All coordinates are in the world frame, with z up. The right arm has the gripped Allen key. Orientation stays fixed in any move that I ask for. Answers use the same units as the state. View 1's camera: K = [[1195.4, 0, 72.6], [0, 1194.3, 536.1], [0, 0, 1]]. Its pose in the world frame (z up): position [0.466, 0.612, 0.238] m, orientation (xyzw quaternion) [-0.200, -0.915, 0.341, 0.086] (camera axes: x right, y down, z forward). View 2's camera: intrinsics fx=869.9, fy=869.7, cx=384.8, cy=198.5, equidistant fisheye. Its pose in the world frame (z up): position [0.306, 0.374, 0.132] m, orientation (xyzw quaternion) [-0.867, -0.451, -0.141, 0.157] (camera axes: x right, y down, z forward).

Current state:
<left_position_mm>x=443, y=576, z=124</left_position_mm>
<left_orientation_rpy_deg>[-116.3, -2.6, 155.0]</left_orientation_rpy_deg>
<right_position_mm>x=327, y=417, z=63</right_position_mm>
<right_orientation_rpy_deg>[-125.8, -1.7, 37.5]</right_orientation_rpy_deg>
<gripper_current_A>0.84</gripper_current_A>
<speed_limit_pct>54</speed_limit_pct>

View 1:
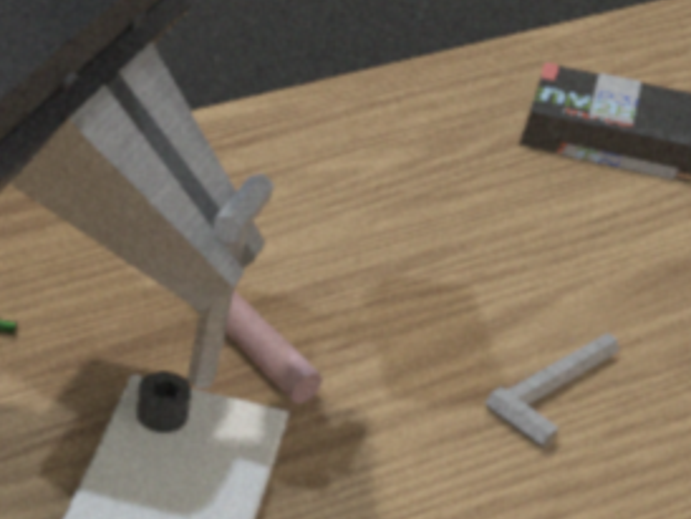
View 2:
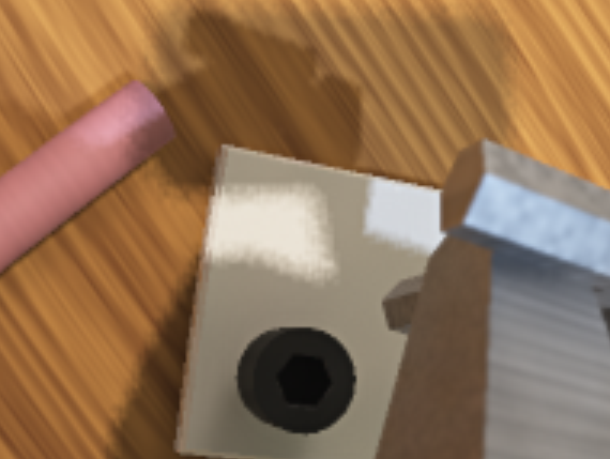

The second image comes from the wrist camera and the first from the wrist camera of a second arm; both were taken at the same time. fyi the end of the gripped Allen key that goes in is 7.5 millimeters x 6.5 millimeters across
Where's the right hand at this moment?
x=327, y=417, z=63
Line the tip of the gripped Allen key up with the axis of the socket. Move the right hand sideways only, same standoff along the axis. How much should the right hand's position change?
x=2, y=-14, z=0
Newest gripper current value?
0.84 A
